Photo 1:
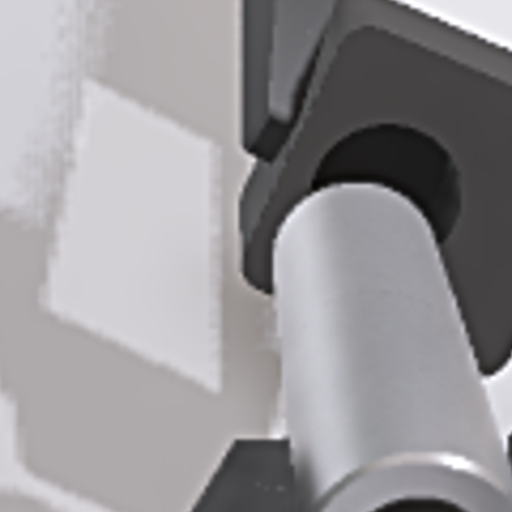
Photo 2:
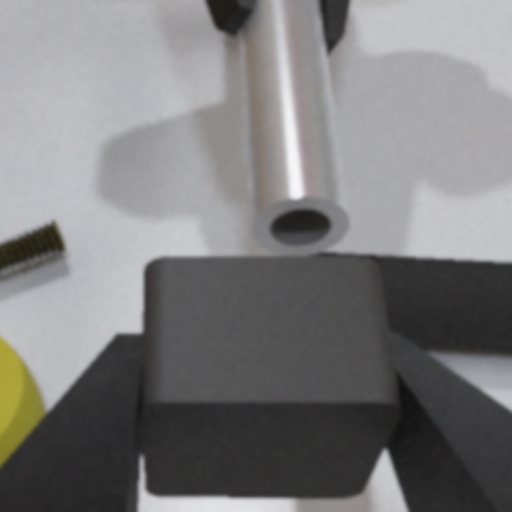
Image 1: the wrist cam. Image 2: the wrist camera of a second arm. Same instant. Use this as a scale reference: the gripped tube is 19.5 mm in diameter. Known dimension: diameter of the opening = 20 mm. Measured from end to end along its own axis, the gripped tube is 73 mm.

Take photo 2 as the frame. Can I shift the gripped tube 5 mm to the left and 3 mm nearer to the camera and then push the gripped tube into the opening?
Yes. It's already straight, so go ahead.
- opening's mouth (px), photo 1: x=385, y=197
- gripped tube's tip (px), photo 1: x=354, y=261
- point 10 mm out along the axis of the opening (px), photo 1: x=392, y=221
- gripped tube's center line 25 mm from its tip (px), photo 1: x=371, y=340
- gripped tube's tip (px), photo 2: x=300, y=227
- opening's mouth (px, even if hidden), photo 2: x=284, y=321
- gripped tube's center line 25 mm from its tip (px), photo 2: x=291, y=135
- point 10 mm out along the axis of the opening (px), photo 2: x=280, y=276
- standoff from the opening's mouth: 24 mm
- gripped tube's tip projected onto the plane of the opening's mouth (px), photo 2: x=310, y=328
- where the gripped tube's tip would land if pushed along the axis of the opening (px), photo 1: x=342, y=200
